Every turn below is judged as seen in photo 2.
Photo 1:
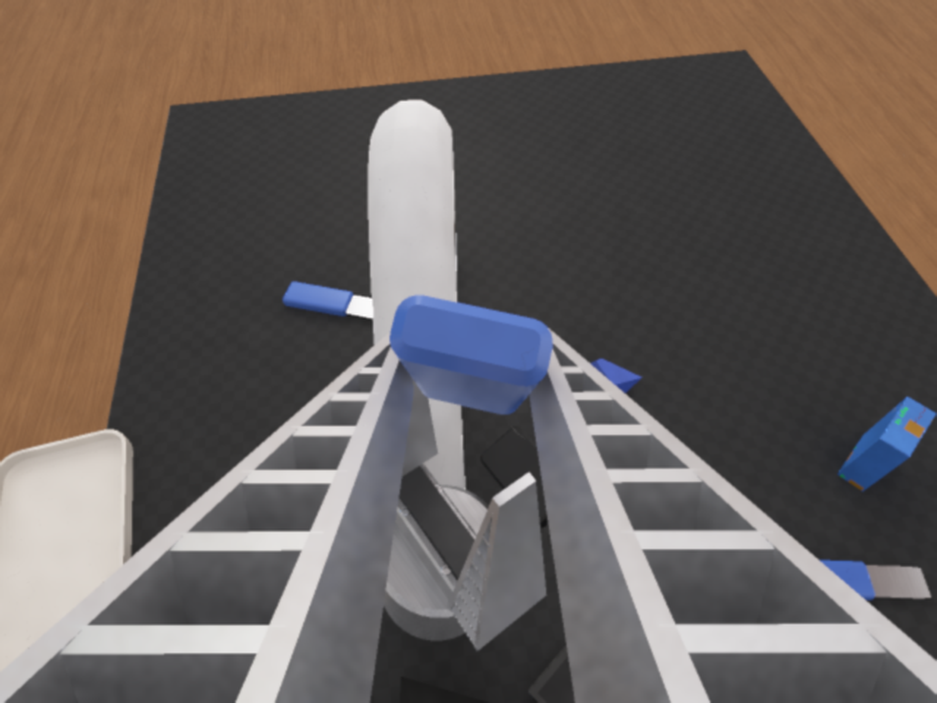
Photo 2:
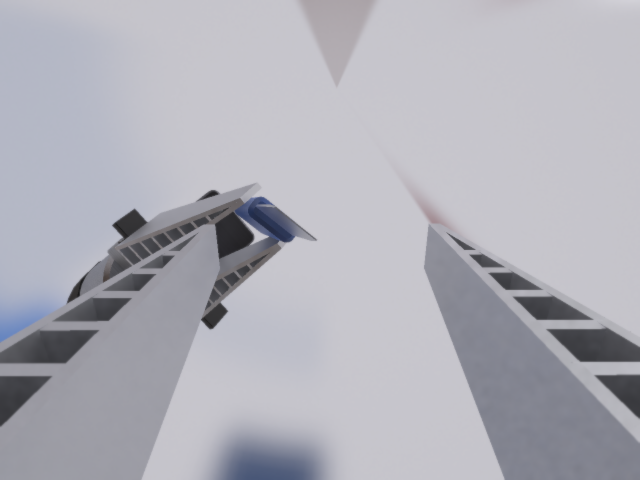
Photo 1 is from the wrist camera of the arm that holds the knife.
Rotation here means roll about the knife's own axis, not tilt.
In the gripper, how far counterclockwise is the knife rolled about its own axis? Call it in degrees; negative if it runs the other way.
13
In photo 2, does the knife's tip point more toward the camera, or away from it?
Toward
